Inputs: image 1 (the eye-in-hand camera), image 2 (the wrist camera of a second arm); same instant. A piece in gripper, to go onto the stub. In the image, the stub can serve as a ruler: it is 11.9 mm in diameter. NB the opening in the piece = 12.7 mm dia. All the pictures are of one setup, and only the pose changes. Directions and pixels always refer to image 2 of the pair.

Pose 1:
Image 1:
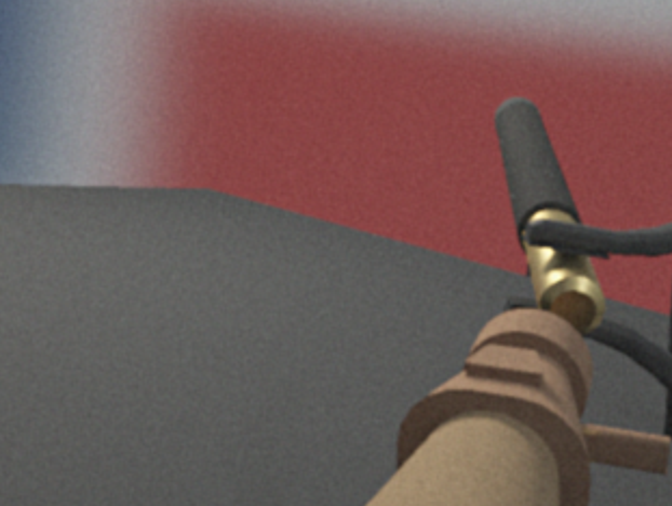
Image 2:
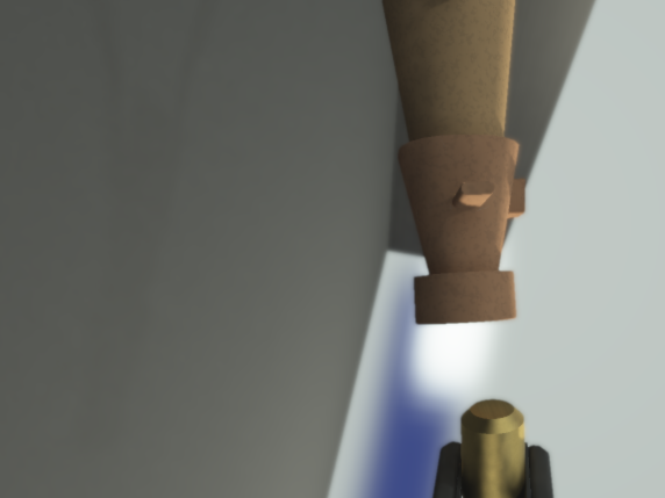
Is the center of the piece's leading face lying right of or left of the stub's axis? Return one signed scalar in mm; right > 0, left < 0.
-4.6
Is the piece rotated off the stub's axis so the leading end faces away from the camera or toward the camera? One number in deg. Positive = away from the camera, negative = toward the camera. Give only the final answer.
-14
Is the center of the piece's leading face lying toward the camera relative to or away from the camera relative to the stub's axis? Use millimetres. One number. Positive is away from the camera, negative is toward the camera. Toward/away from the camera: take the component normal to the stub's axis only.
+7.6
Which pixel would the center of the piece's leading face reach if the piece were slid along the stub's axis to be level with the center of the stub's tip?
(467, 391)

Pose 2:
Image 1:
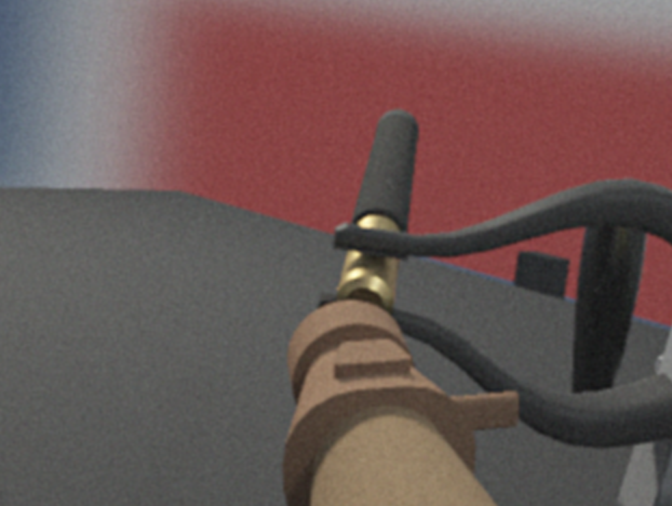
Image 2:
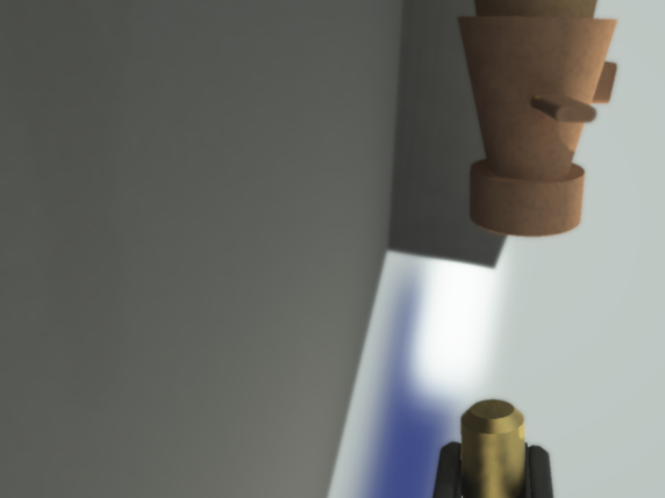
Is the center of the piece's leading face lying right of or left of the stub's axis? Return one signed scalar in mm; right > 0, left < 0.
+6.4
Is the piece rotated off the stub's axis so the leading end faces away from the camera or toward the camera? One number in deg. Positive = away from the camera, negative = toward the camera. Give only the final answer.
+13
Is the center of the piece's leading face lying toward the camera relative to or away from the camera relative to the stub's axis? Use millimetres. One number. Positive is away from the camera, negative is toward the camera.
+1.7
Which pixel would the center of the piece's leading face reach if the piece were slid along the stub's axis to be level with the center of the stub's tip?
(526, 404)

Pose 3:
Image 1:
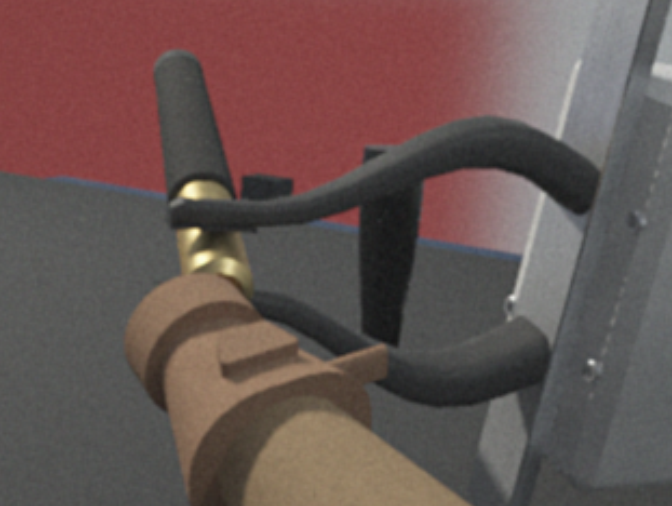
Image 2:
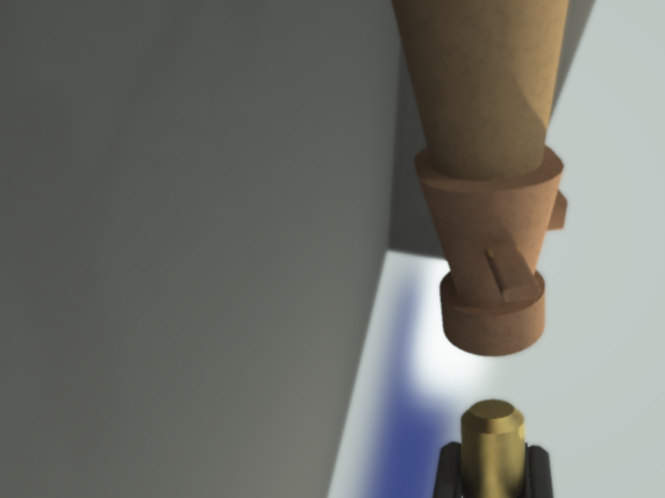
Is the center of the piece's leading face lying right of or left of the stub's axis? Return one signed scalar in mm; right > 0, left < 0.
+0.5
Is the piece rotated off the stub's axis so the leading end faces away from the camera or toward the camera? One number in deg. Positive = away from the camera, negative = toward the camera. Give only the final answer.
+20
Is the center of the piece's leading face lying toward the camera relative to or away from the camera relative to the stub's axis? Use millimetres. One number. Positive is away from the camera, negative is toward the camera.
+6.7
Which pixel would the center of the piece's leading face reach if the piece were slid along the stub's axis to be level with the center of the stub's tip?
(494, 393)

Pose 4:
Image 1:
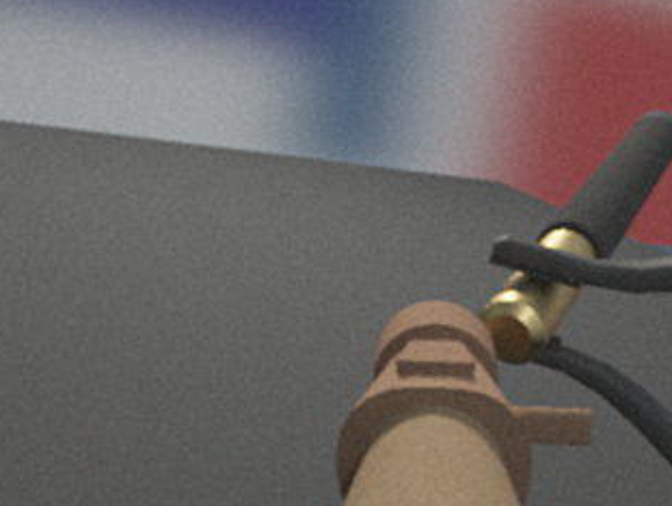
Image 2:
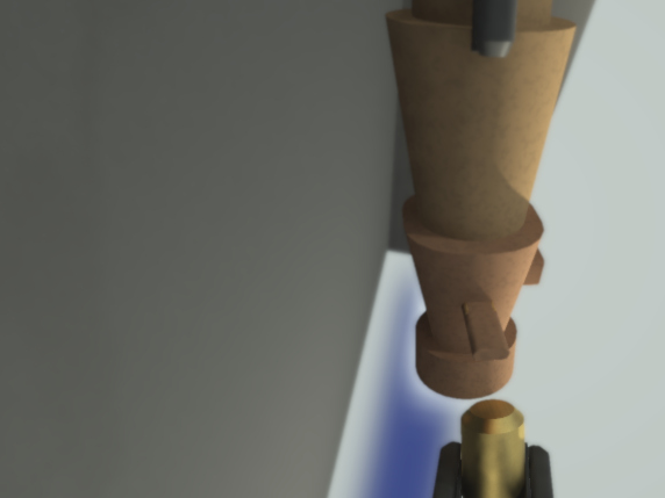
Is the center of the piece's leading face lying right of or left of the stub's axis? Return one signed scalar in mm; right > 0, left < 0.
-5.2
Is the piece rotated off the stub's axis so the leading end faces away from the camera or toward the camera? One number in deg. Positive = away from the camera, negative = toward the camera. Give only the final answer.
+20
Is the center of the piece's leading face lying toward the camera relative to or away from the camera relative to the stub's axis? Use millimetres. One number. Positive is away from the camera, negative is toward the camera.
+10.3
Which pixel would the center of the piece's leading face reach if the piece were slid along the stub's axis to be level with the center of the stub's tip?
(465, 386)

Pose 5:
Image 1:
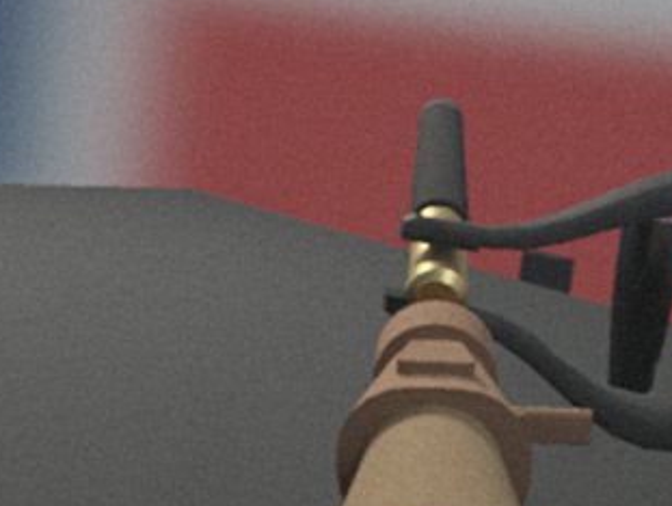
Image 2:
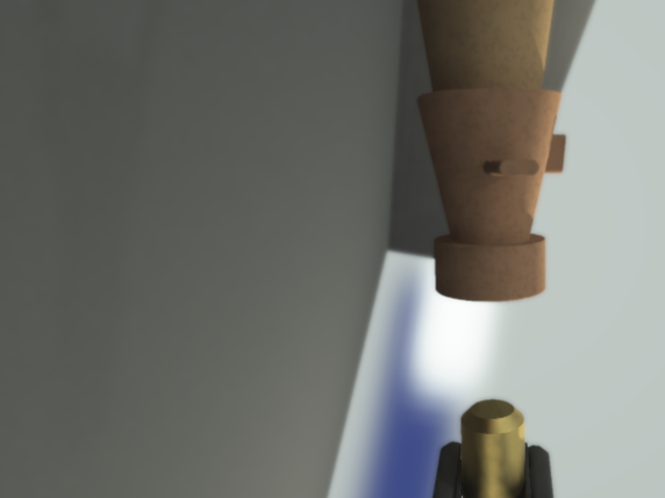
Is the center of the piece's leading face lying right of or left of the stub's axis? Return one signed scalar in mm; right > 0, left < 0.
0.0
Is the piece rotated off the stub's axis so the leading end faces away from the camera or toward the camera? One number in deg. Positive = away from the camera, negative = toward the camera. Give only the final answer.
0
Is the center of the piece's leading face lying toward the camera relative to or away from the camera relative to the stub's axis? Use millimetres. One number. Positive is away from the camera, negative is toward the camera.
0.0
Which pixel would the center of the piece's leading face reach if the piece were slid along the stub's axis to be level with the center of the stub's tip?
(492, 408)
